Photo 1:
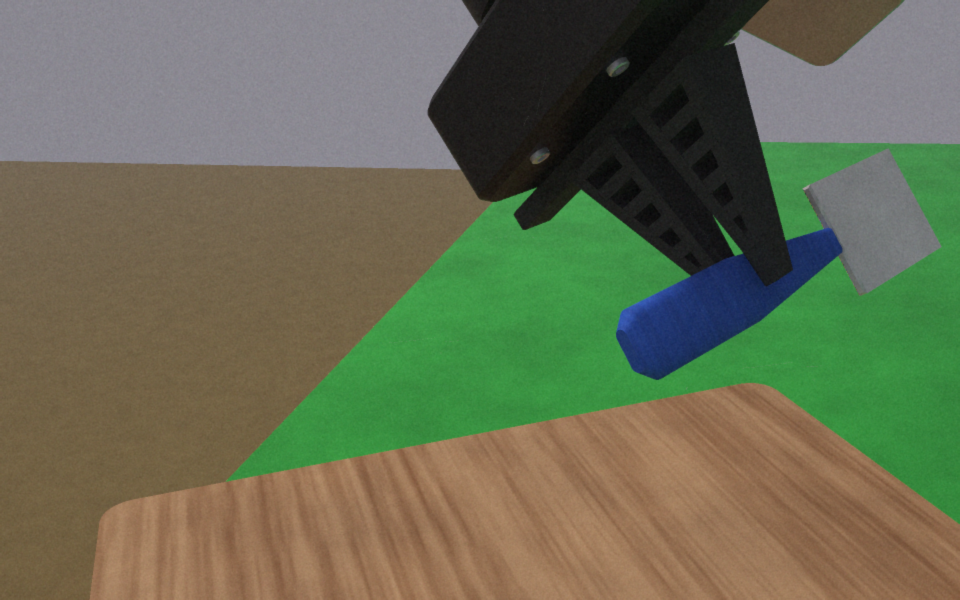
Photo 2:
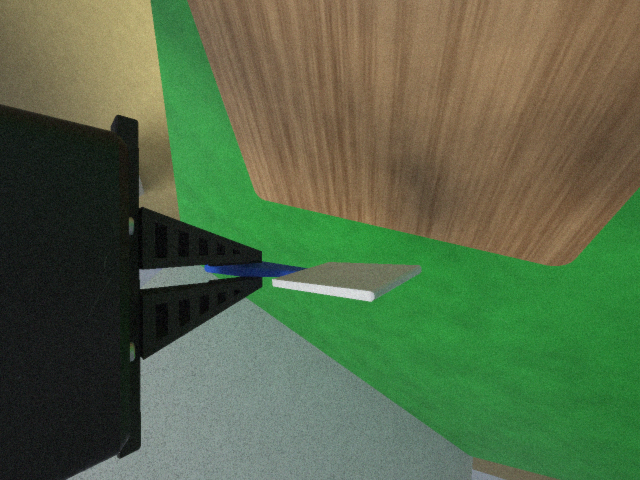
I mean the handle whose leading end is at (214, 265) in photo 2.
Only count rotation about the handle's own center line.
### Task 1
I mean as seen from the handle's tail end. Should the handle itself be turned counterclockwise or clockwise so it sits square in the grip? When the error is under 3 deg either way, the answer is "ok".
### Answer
Clockwise
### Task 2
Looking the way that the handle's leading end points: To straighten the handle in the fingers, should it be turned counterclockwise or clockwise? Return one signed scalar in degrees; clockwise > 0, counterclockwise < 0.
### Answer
8
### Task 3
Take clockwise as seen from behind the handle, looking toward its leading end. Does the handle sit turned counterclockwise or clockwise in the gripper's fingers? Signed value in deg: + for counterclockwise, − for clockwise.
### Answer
8
